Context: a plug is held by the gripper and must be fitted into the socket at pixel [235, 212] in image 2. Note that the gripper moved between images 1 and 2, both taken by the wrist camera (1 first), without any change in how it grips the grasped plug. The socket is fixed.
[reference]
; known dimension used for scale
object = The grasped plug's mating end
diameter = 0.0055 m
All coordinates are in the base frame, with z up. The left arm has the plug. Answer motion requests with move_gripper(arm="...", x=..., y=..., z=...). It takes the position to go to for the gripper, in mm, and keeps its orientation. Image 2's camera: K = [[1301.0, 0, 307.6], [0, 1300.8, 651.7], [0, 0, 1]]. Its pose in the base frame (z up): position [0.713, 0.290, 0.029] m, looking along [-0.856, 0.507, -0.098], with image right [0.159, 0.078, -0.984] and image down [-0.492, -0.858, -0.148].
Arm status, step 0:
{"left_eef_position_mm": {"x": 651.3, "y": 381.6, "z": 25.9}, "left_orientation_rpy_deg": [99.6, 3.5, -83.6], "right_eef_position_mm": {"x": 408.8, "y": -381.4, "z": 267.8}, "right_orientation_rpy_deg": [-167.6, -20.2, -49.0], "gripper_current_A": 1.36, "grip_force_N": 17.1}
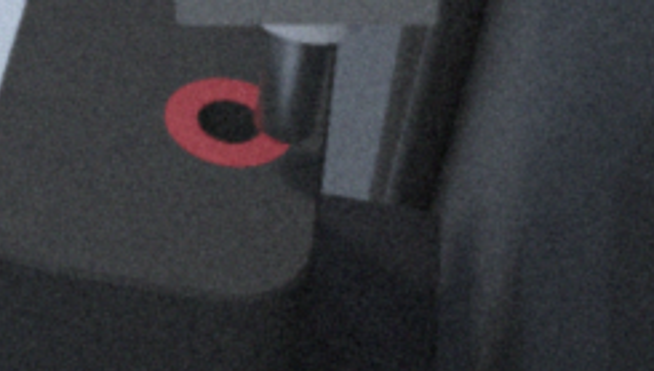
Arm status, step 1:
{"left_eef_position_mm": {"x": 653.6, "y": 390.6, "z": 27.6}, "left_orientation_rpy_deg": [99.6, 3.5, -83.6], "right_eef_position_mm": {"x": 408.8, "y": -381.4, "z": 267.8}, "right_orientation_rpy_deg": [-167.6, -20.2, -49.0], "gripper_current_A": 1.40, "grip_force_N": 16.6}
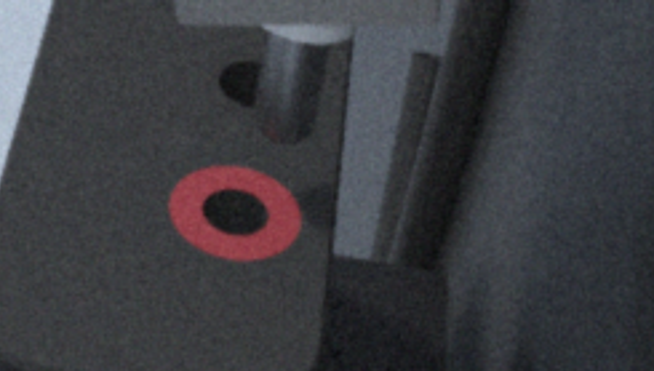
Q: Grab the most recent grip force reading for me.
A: 16.6 N
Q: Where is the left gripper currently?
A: {"x": 653.6, "y": 390.6, "z": 27.6}
